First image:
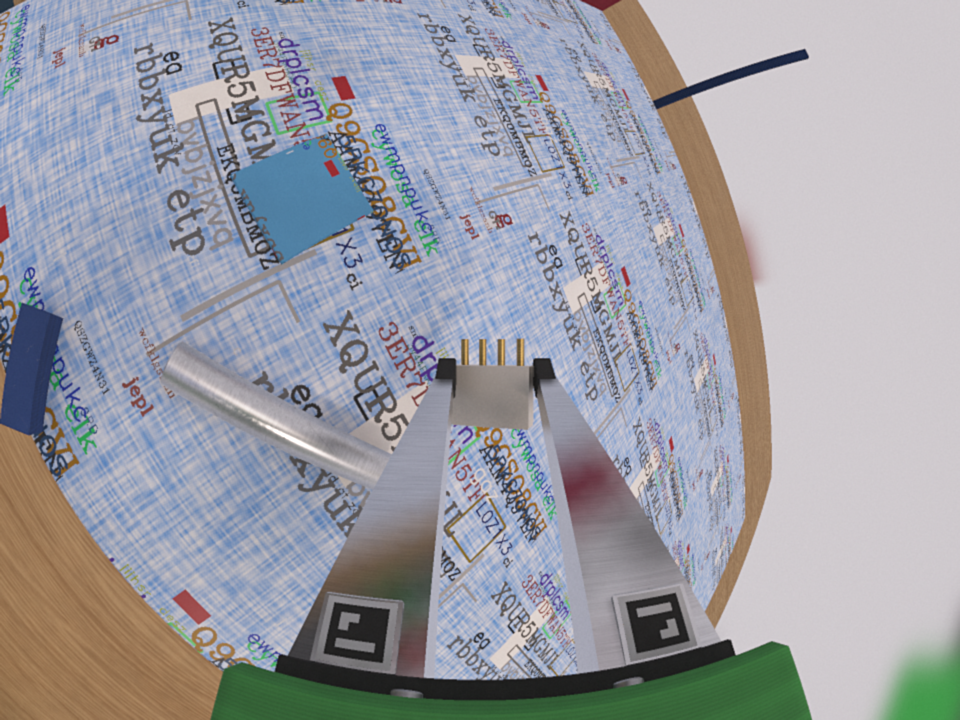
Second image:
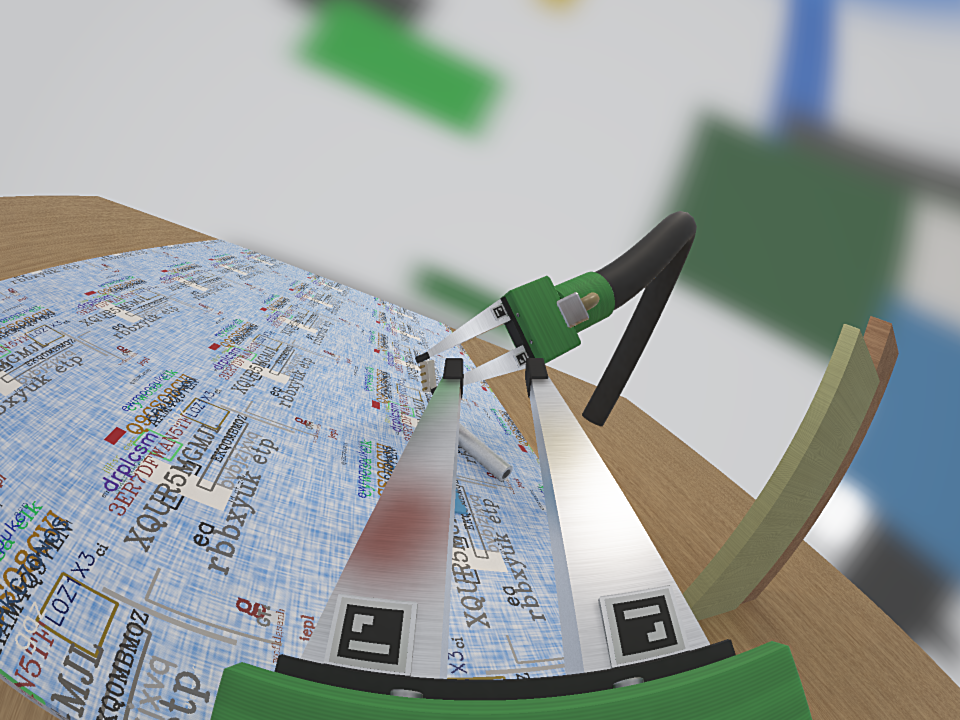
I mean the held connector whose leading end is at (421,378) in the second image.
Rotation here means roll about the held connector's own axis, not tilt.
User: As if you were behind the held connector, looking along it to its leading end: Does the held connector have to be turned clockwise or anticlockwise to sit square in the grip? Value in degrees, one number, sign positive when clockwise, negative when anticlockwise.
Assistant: +20
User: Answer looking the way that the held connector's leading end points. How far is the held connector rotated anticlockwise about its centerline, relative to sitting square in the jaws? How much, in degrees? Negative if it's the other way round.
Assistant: +20
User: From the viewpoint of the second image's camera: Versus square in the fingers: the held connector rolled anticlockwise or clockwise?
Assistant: clockwise
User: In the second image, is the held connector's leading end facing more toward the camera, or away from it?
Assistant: toward
